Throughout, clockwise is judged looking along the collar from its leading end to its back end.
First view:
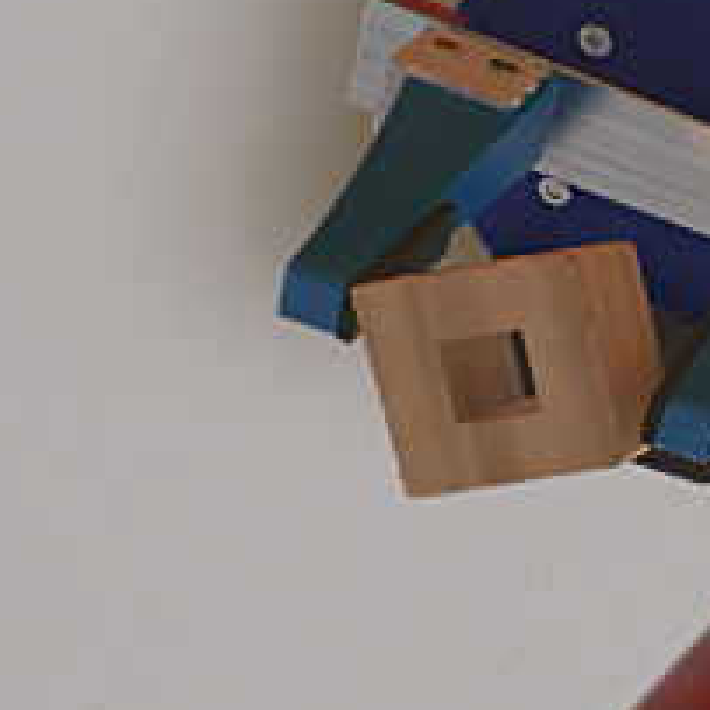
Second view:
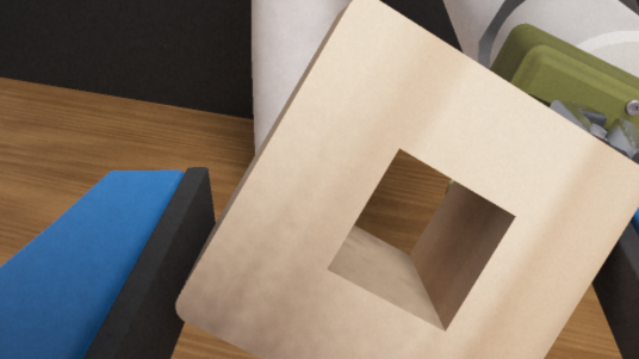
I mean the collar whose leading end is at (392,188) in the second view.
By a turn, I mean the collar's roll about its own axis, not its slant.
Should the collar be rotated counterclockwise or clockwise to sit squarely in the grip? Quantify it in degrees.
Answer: clockwise, 32°

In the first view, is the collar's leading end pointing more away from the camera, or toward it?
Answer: toward
